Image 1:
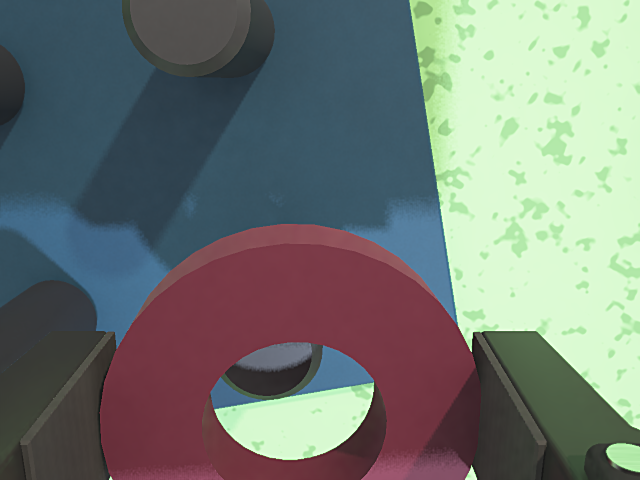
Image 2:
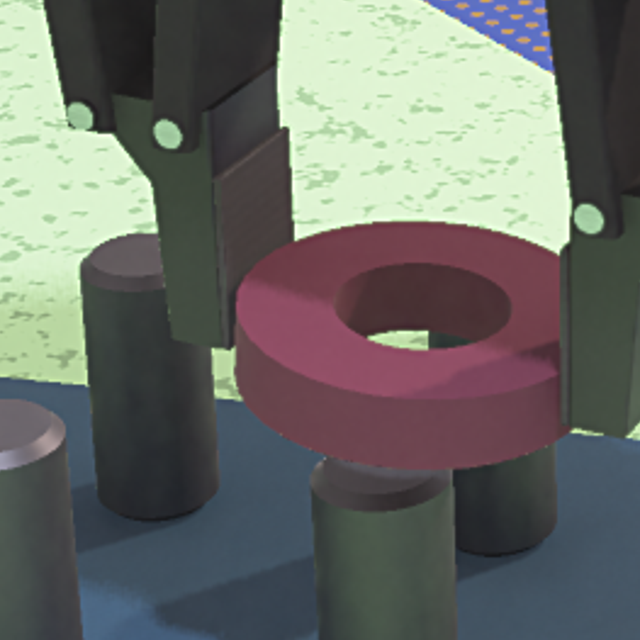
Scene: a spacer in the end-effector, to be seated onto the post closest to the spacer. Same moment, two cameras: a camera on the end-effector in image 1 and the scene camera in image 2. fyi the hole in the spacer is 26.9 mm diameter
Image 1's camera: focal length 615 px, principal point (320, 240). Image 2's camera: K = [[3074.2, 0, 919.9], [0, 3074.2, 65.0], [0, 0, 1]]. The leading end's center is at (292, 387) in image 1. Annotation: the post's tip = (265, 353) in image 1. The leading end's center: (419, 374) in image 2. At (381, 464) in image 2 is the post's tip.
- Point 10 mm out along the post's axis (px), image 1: (259, 378)
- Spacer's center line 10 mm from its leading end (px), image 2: (422, 317)

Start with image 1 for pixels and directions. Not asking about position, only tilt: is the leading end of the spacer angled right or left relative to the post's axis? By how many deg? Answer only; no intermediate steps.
Left, 5°

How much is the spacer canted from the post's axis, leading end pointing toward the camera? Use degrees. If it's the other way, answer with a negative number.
-1
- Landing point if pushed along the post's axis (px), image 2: (422, 467)
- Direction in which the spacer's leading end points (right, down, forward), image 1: [-0.07, -0.25, 0.97]
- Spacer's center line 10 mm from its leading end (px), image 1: (294, 420)
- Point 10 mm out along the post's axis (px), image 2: (378, 407)
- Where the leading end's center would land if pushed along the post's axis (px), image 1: (298, 346)
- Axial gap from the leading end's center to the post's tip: 16 mm

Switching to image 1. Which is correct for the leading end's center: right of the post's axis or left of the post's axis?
Right

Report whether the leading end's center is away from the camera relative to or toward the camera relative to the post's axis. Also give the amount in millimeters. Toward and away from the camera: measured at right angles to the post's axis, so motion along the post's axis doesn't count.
Toward, 3 mm

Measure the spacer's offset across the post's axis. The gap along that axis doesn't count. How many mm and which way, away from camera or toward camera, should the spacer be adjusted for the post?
3 mm away from the camera.
